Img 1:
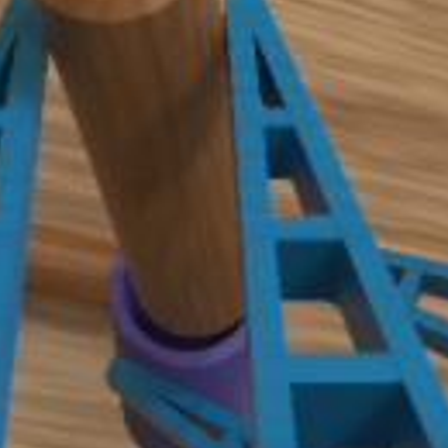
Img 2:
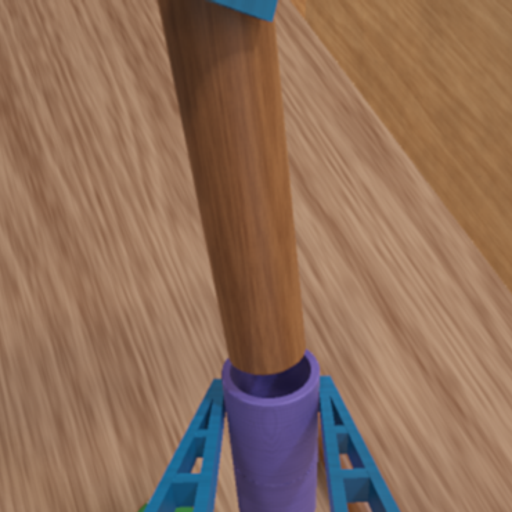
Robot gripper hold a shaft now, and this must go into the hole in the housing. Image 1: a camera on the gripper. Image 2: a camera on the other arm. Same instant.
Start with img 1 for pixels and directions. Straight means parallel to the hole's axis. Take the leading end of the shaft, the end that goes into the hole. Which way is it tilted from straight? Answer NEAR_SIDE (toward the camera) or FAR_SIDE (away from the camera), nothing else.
FAR_SIDE
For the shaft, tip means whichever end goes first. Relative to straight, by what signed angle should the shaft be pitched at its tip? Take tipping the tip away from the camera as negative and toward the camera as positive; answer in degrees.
+2°
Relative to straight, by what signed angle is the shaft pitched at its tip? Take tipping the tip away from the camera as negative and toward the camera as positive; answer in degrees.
-2°
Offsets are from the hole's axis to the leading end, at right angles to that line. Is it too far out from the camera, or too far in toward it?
Too far in toward the camera, 1.4 mm.
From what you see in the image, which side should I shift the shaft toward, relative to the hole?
The left
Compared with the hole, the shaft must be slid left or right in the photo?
Left
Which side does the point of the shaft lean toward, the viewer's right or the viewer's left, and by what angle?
The viewer's right, 5°
